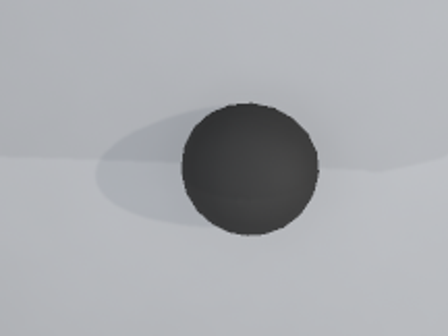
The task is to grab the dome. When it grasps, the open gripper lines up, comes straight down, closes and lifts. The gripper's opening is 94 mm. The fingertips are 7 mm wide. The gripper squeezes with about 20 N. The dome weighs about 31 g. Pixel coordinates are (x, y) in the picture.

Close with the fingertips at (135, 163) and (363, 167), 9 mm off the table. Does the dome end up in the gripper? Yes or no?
Yes
